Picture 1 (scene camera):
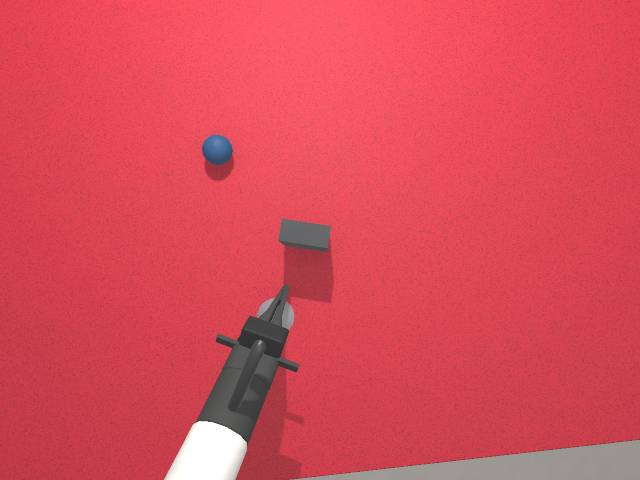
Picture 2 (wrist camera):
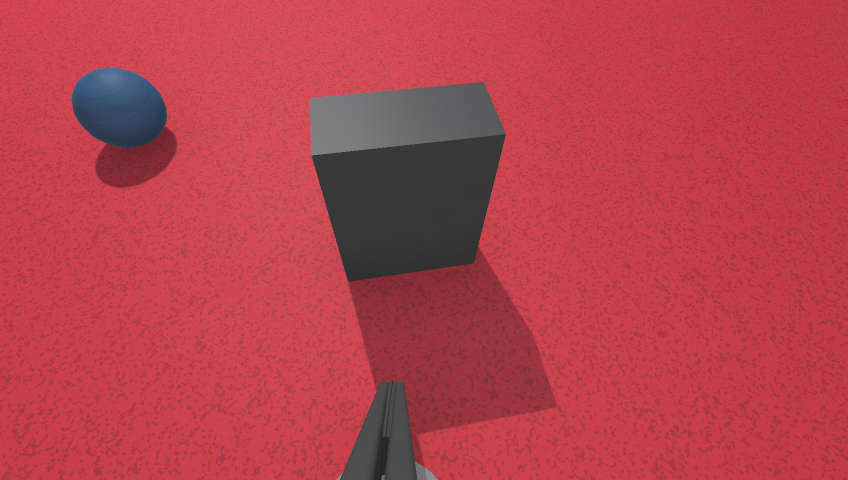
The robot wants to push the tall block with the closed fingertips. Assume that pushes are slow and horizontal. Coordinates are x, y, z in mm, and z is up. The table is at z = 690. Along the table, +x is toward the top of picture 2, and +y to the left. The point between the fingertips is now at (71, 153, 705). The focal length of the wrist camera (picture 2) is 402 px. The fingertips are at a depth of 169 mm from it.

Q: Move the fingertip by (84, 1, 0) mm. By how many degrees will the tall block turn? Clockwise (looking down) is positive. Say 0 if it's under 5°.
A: 23

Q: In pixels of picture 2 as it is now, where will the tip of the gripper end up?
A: (396, 233)

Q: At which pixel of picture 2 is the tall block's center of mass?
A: (406, 195)

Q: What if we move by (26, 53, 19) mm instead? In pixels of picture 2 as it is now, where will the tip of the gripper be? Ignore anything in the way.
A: (265, 320)
